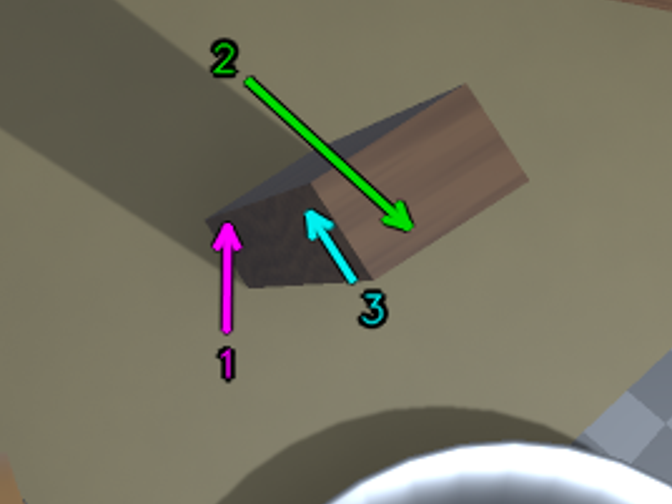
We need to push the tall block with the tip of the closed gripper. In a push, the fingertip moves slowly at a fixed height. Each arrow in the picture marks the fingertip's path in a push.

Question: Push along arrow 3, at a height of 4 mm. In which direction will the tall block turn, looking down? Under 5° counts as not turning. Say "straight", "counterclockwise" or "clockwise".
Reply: counterclockwise
